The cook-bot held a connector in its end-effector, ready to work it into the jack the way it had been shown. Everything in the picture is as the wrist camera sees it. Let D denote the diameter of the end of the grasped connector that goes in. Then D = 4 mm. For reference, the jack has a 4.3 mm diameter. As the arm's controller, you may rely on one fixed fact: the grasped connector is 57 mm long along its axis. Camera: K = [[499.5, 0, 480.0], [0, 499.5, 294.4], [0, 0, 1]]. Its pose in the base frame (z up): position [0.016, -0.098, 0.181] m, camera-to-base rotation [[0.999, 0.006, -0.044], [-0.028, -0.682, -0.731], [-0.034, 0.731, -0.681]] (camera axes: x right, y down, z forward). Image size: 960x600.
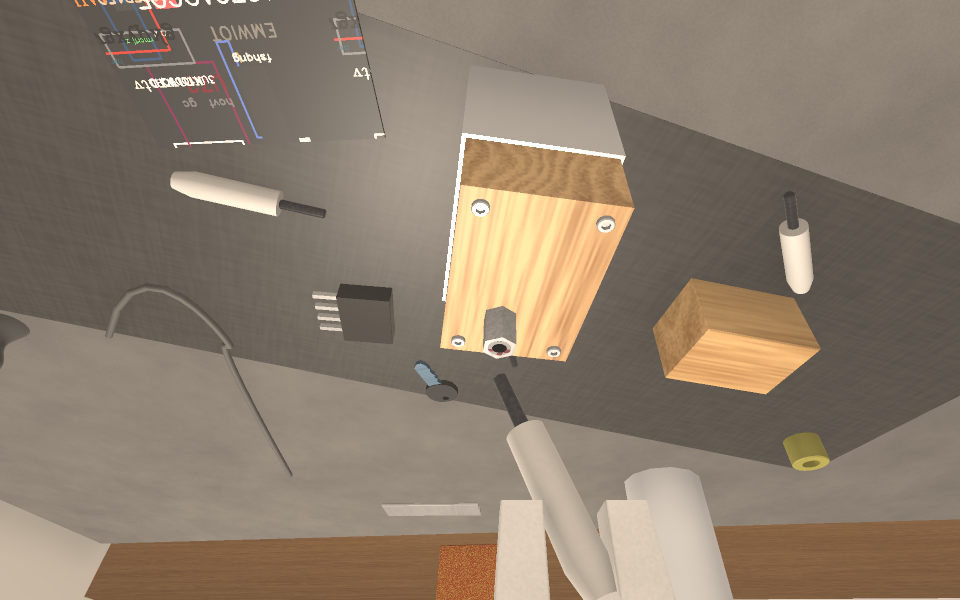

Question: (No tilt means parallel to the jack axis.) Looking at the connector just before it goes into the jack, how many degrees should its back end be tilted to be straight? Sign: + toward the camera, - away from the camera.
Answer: -2°

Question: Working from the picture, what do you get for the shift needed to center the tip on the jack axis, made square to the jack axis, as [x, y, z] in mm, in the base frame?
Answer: [-0.1, -0.5, 0.0]

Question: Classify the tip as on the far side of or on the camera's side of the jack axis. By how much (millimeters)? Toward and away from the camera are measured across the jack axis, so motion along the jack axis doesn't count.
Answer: 0.5 mm to the camera's side

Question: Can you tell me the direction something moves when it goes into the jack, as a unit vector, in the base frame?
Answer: [0.00, 0.00, -1.00]

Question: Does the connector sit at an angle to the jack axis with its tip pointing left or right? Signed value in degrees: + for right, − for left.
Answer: -22
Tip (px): [499, 376]
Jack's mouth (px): [499, 348]
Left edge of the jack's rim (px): [492, 348]
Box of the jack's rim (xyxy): [492, 343, 506, 352]
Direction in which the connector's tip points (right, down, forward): [-0.34, -0.67, 0.67]
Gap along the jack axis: 10.1 mm
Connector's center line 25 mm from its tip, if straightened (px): [498, 463]
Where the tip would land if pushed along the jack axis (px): [499, 347]
